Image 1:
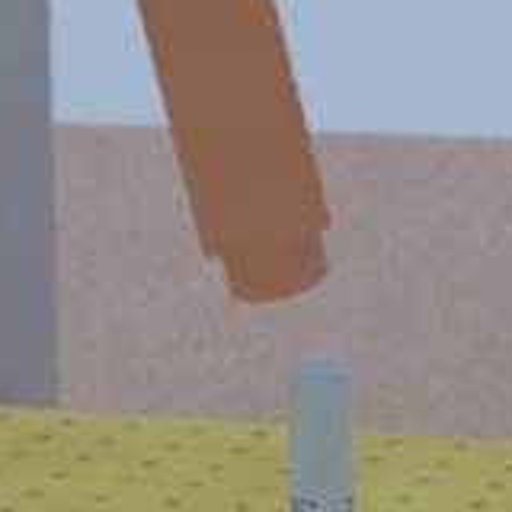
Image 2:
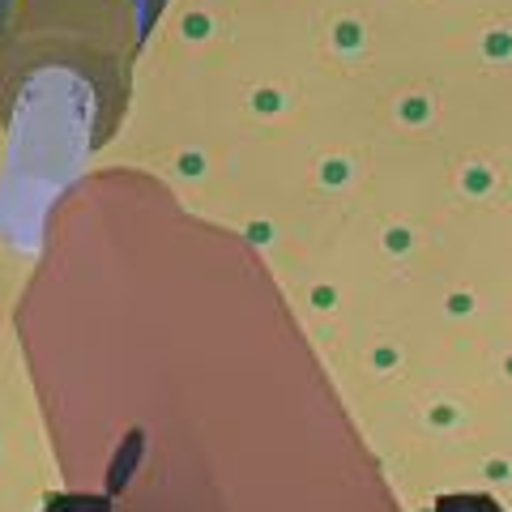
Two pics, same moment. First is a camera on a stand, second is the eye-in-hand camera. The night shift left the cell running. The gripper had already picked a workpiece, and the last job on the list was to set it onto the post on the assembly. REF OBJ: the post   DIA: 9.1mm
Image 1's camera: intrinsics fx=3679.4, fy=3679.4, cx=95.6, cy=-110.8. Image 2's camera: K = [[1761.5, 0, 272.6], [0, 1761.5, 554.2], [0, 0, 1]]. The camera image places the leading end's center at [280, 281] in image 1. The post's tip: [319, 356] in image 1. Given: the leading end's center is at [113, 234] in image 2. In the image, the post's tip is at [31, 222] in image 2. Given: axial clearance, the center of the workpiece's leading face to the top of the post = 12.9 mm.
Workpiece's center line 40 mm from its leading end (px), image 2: [214, 468]
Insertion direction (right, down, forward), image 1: [0.02, 1.00, 0.09]
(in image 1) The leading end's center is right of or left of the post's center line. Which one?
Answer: Left
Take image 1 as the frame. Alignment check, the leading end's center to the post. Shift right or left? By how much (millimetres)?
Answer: Right, 5.3 mm
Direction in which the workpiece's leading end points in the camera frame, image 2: [-0.27, -0.60, 0.75]
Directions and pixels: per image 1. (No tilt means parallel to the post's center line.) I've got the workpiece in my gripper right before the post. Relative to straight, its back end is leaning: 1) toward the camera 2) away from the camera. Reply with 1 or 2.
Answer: 1
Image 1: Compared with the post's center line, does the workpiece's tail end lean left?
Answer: Yes
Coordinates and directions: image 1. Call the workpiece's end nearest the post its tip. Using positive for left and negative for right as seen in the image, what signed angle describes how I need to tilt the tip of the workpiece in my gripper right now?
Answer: 12.9°
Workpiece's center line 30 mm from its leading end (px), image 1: [227, 78]
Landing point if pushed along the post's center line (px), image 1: [281, 373]
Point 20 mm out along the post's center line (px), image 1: [317, 216]
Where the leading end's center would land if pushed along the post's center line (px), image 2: [122, 171]
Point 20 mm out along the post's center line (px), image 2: [9, 325]
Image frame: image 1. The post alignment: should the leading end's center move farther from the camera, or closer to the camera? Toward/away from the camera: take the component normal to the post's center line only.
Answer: Farther
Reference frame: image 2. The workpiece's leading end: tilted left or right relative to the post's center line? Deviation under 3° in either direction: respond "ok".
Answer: Left
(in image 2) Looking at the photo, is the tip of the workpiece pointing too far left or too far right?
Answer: It's pointing too far left.
